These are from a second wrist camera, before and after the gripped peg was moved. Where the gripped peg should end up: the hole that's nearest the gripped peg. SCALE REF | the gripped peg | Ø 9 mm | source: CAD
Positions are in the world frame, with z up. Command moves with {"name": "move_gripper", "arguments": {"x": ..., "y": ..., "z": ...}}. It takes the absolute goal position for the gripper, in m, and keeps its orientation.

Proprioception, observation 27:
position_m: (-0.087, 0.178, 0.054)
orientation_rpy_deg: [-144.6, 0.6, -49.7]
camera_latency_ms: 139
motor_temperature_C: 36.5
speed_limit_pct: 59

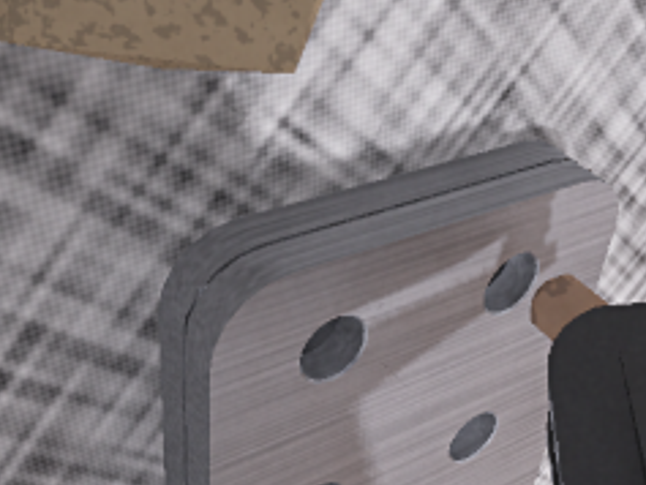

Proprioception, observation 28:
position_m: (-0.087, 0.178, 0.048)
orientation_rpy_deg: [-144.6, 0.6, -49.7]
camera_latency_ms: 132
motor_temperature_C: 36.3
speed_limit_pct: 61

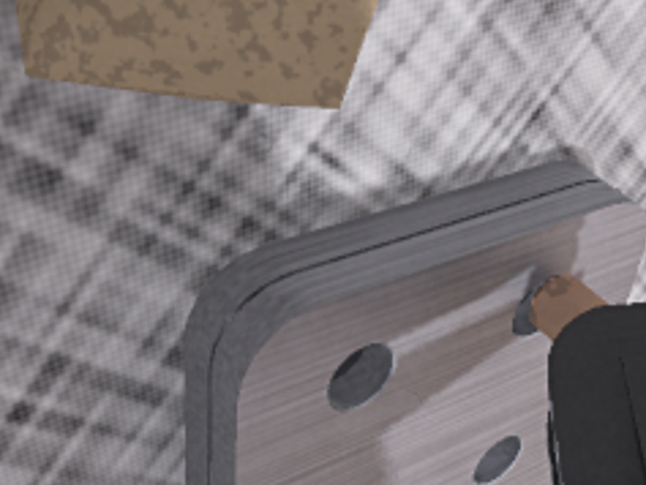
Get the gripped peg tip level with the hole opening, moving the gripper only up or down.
{"name": "move_gripper", "arguments": {"x": -0.087, "y": 0.178, "z": 0.047}}

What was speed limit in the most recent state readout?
61%

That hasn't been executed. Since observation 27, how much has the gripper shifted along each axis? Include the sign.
(0.000, 0.000, -0.006)
